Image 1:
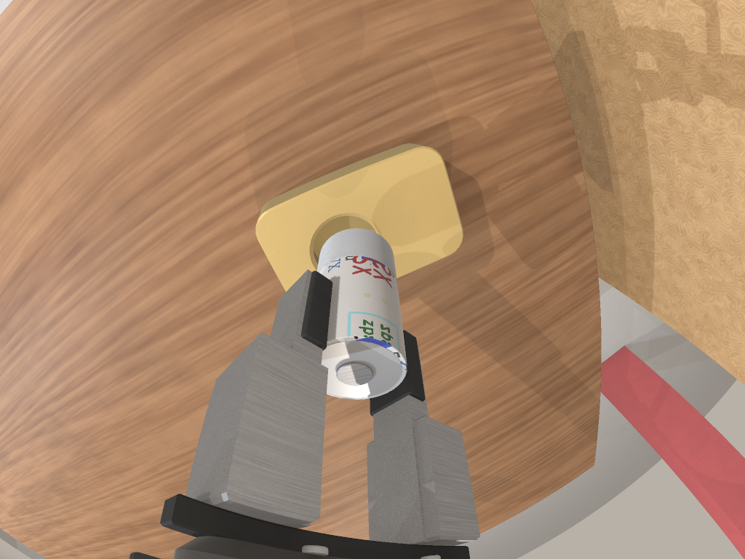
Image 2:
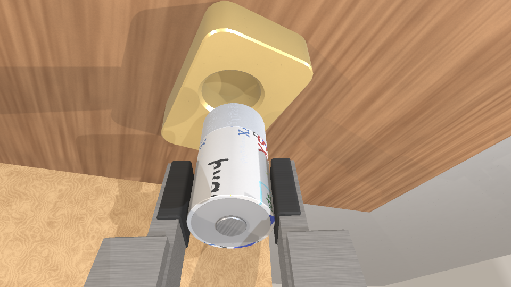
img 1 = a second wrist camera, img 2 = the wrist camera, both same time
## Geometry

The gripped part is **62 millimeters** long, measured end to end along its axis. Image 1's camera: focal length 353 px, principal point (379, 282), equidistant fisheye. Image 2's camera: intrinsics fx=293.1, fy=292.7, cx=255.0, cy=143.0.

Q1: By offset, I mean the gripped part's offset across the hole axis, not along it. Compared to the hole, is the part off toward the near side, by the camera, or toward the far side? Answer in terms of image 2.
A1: Toward the far side, 2.9 mm.

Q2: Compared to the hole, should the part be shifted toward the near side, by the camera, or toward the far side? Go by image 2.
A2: Toward the near side, 2.9 mm.

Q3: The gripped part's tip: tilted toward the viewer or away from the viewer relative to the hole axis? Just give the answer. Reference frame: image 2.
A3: Away

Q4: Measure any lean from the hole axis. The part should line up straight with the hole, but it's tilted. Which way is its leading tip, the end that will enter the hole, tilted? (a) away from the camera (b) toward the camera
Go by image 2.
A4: a

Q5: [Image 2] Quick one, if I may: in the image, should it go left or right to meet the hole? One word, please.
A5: left

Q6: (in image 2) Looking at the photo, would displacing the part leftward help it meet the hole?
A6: Yes

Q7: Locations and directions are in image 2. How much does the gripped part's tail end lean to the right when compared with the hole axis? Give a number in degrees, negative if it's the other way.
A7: -1
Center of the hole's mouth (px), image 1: (347, 249)
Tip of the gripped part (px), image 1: (356, 260)
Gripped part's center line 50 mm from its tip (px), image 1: (355, 346)
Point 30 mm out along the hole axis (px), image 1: (357, 274)
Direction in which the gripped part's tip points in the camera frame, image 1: [-0.04, -0.62, 0.78]
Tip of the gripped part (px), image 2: (234, 129)
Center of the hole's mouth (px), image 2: (231, 95)
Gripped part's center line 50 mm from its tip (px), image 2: (231, 201)
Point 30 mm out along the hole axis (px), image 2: (231, 138)
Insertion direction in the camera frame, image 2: [-0.05, -0.82, 0.57]
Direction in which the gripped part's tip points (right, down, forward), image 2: [-0.04, -0.62, 0.78]
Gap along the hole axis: 22.0 mm
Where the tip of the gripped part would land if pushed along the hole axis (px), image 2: (233, 99)
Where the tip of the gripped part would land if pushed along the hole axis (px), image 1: (349, 243)

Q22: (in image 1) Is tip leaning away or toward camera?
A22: toward

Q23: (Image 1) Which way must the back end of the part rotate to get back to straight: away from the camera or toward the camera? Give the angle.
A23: Toward the camera, 8°

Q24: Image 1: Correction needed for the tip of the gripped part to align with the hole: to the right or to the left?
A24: Left

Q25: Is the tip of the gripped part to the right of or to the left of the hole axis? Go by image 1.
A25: Right
